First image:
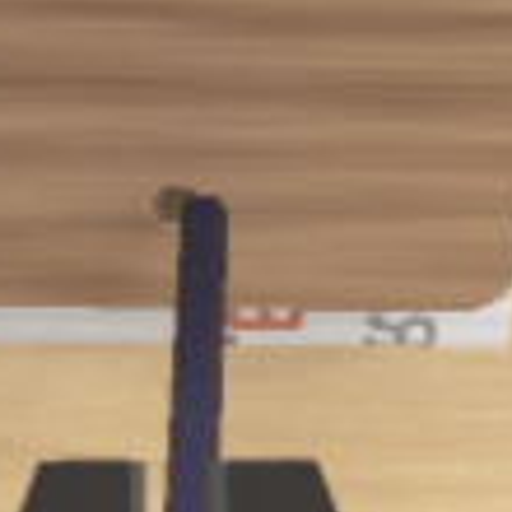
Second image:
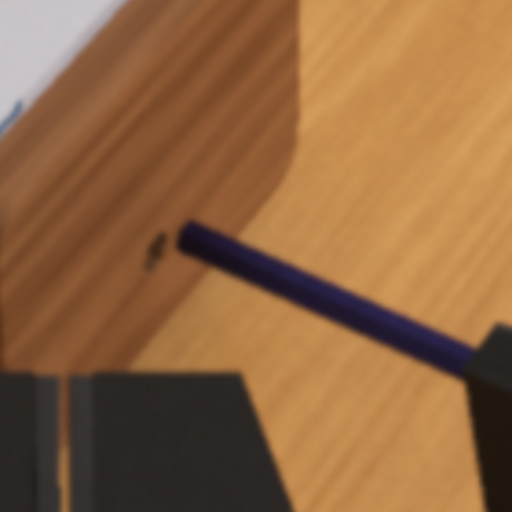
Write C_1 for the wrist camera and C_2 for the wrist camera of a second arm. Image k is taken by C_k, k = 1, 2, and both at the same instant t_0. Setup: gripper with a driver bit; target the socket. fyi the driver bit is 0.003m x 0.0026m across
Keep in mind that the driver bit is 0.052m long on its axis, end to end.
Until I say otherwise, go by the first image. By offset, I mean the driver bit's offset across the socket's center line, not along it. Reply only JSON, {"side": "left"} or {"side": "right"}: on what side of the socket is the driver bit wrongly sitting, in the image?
{"side": "right"}
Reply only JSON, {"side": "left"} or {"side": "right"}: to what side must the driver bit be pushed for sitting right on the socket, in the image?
{"side": "left"}
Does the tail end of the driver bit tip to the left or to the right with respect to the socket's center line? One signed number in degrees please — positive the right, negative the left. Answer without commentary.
-3
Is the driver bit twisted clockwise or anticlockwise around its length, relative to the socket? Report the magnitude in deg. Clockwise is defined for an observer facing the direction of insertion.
Can't tell exactly from this view: somewhere between 9° clockwise and 22° anticlockwise. A closer look or another angle would help.
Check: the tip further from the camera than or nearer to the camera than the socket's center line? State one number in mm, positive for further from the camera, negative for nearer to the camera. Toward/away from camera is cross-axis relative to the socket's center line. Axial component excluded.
-1.2
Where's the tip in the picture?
[205, 209]
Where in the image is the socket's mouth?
[177, 207]
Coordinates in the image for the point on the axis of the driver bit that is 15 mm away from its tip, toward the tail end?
[197, 384]
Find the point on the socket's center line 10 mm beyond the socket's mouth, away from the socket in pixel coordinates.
[178, 319]
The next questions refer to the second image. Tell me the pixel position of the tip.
[183, 235]
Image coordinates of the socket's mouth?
[155, 253]
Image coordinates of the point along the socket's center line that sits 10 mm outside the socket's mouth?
[268, 300]
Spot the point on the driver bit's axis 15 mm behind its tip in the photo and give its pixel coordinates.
[350, 311]
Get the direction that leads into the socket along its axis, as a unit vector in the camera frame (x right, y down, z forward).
[-0.85, -0.36, 0.38]
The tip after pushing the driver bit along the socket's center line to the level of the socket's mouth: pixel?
[166, 228]
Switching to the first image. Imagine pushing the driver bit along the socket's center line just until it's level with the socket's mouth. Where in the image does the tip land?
[204, 192]
